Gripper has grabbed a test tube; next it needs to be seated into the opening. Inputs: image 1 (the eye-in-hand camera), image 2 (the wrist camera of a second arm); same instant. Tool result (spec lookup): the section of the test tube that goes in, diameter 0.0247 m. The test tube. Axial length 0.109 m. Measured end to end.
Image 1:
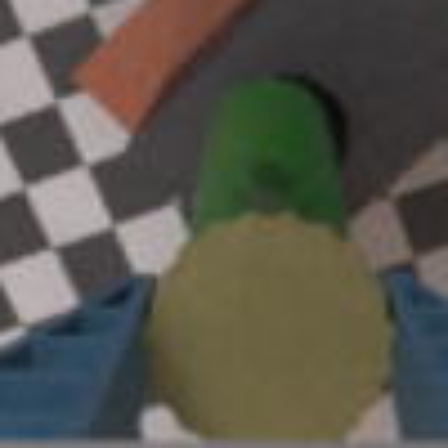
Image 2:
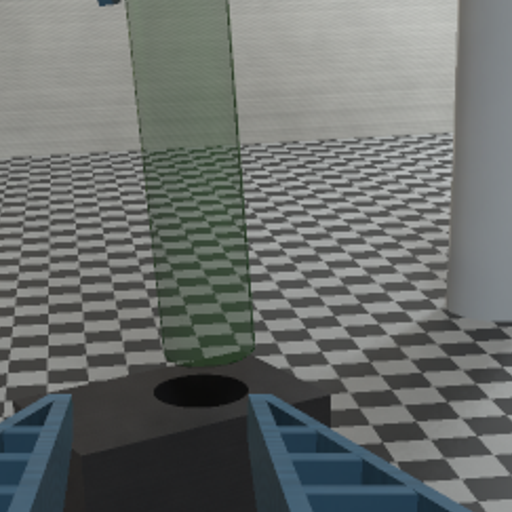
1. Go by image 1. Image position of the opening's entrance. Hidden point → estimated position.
(288, 136)

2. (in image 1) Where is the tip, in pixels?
(268, 137)

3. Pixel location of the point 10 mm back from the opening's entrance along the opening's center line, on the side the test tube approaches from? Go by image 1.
(286, 149)

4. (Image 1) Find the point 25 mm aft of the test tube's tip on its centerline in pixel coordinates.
(268, 169)

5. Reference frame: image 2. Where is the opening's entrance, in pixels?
(200, 390)

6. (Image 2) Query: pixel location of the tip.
(209, 353)

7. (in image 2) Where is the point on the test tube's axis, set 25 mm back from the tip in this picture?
(201, 263)

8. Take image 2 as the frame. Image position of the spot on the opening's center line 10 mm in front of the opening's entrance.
(199, 356)

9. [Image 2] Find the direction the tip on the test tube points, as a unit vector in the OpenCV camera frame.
[0.10, 0.91, 0.40]

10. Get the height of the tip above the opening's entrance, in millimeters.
12.0

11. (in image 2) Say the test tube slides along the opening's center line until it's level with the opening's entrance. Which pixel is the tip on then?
(210, 394)

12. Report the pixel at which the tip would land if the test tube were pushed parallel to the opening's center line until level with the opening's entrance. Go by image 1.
(271, 122)

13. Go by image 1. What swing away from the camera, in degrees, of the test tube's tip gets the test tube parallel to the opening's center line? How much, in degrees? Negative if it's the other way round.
-2.5

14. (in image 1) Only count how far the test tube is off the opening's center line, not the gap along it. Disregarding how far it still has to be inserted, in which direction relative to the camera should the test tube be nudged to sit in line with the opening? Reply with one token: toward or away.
away

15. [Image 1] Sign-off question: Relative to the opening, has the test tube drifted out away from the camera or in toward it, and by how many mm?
In toward the camera, 2.2 mm

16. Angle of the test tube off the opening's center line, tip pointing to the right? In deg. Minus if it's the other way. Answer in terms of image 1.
-2.8

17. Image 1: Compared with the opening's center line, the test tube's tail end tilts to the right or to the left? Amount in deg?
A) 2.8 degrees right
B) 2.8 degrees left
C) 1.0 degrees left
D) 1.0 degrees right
A

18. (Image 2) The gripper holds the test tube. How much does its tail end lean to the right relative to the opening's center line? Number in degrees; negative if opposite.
-3.6

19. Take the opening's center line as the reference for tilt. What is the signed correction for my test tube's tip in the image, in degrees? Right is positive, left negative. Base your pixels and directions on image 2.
-3.6°
